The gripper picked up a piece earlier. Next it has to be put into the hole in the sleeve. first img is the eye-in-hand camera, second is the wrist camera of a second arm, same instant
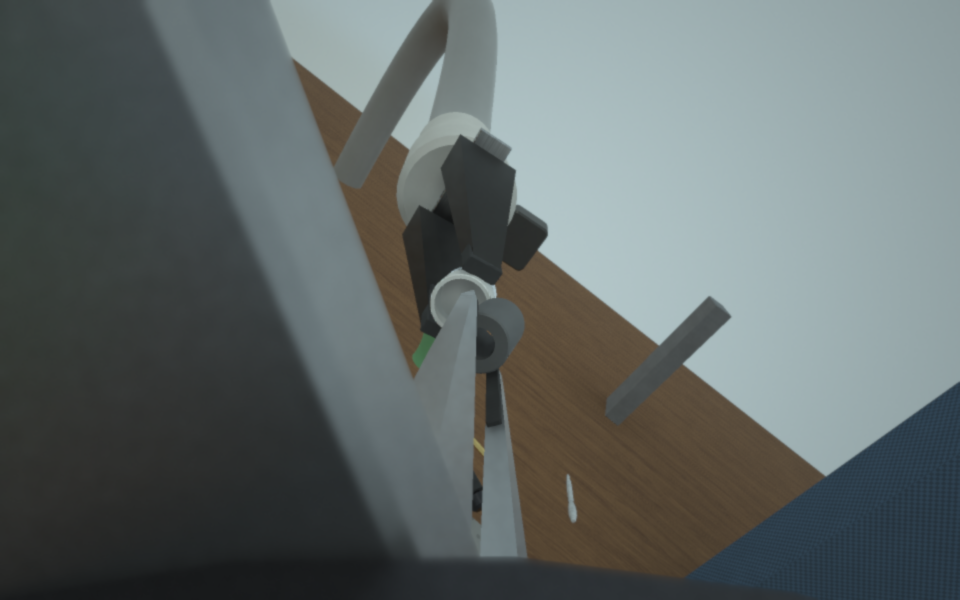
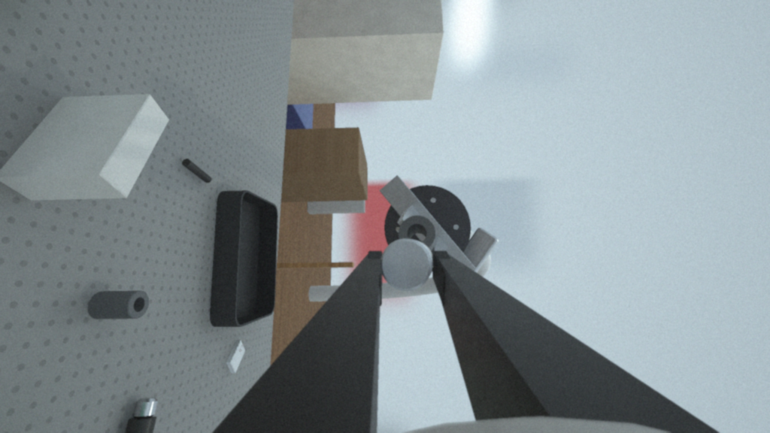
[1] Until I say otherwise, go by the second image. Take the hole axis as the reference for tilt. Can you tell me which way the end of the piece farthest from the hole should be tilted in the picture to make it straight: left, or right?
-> Right
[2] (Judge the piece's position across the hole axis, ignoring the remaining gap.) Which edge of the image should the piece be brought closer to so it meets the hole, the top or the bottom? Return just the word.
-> bottom
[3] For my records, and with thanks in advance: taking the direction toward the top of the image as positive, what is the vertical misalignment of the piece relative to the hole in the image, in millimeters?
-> +15 mm
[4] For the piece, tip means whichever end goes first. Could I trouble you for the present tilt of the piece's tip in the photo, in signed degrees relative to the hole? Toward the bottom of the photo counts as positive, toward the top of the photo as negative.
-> -8°
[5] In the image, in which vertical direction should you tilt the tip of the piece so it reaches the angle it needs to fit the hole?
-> Down
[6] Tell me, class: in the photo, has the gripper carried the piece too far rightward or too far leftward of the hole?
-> It has carried it too far rightward.
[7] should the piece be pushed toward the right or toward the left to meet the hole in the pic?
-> toward the left
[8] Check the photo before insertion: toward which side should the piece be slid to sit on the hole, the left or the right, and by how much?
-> The left, 3 mm
